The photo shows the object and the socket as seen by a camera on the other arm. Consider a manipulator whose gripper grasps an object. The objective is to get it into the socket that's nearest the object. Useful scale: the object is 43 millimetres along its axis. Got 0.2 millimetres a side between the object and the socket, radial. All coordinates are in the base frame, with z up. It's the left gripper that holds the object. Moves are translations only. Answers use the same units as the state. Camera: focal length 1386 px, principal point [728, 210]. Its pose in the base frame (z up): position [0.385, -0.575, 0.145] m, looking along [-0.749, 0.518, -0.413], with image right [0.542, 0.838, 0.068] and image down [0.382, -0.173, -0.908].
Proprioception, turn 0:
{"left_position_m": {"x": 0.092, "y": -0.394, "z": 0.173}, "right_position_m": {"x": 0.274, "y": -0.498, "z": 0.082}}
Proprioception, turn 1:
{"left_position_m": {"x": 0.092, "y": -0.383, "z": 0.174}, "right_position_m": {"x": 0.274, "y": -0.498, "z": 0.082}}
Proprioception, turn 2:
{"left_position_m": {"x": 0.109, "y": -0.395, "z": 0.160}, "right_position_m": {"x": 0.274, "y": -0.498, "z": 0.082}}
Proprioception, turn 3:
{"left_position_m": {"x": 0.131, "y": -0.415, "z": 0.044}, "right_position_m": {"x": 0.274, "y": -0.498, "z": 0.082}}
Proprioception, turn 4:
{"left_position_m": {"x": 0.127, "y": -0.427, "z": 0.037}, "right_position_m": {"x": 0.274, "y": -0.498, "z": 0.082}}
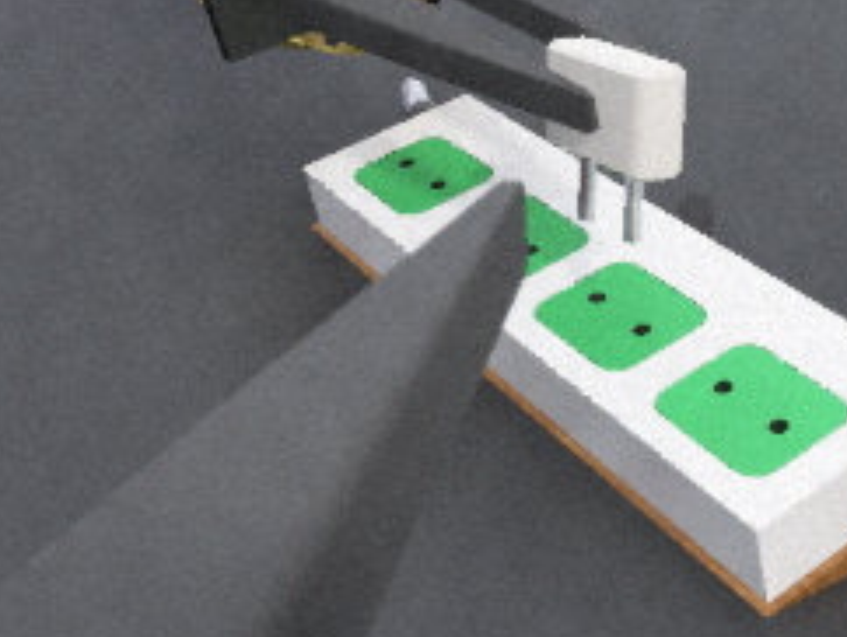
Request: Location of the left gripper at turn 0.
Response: {"x": 0.092, "y": -0.394, "z": 0.173}
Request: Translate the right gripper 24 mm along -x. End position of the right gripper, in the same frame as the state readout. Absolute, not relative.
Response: {"x": 0.250, "y": -0.498, "z": 0.082}
